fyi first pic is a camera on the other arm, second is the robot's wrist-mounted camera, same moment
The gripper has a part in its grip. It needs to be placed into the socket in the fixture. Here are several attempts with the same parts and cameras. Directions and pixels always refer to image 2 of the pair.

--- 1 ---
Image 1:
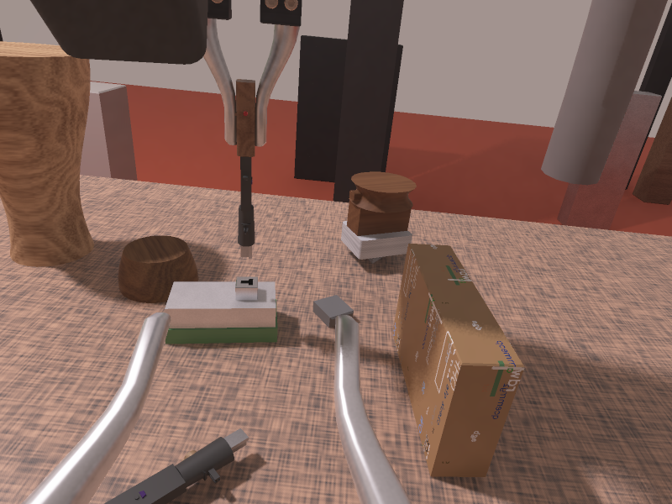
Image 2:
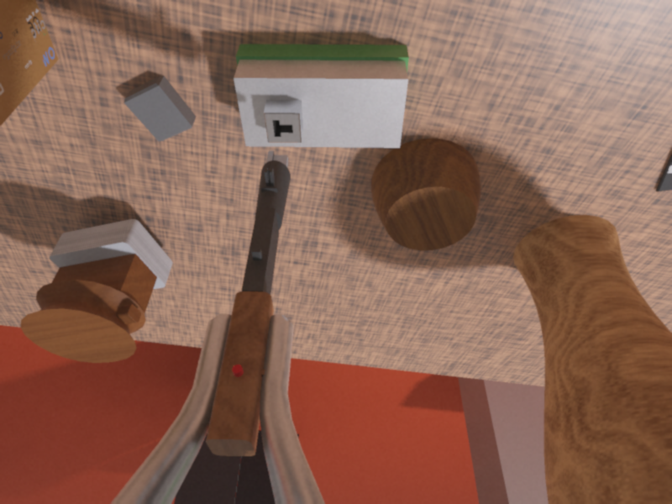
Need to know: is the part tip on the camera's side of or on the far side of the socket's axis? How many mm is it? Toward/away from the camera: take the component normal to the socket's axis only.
camera's side, 0.1 mm

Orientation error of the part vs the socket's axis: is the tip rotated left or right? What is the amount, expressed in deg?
0 deg
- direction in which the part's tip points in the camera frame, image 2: [0.02, -0.75, 0.66]

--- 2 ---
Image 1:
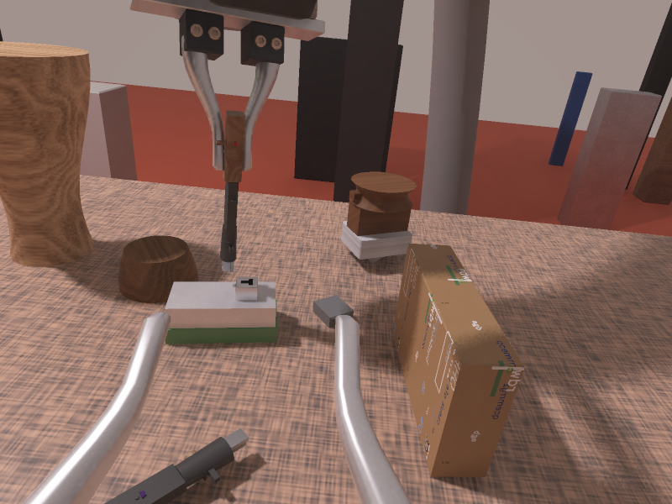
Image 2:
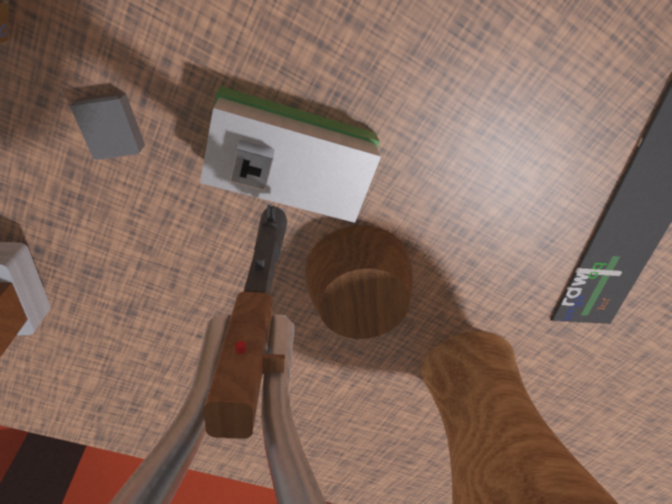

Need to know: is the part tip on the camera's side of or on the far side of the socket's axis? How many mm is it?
far side, 13.5 mm

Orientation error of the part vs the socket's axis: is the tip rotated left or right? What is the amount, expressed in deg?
right, 4 deg
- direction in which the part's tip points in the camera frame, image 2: [-0.02, -0.49, 0.87]
